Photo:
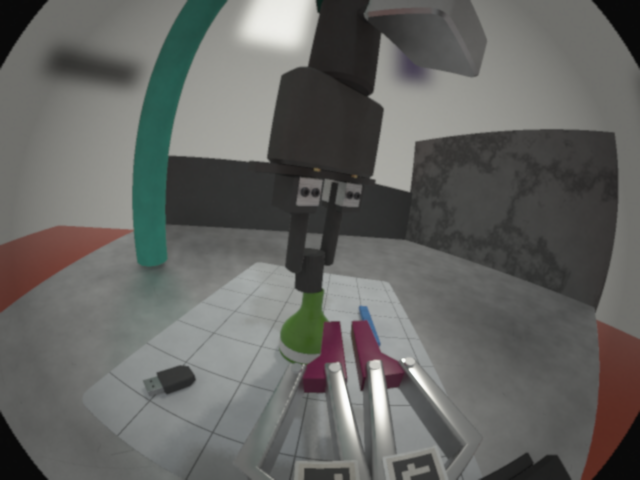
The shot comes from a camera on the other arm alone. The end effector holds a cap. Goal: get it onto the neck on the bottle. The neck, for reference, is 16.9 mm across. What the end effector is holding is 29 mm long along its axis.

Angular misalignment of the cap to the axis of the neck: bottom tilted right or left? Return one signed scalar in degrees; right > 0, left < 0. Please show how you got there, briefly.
Bottom at (308, 287)
20 mm back along its center line: (309, 263)
If it were straight, that would be at (311, 263)
The difference has a component of 1.4 px left
At about 1.33 px/mm, that's 1.4 / 1.33 = 1.1 mm
Its upper end leans asin(1.1 / 20) = 3° that way, so its bottom points right
=> 3
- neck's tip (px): (314, 288)
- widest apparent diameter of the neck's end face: 21 px
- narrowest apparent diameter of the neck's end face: 8 px
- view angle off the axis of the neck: 68 deg
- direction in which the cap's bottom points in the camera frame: [-0.08, 0.97, 0.23]
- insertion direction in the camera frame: [-0.13, 0.98, 0.17]
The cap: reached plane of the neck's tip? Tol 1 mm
yes
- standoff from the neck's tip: 0.9 mm
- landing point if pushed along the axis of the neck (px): (308, 288)
